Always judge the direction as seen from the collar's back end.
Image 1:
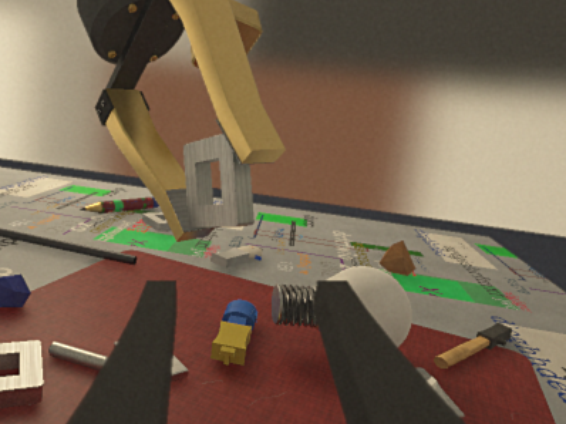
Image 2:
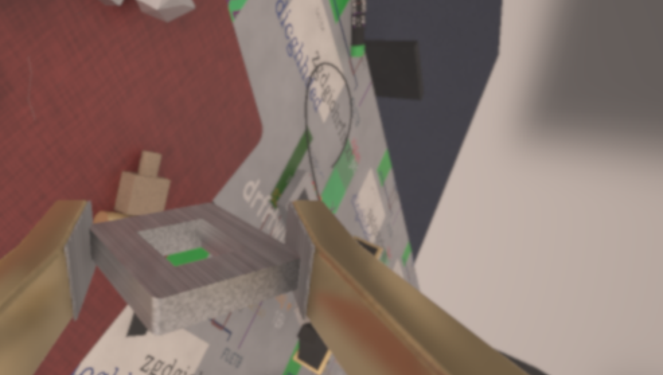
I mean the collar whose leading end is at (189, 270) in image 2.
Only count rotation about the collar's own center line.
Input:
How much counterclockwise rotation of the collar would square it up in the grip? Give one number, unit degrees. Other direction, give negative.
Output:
-31
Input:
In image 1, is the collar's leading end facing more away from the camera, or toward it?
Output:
toward
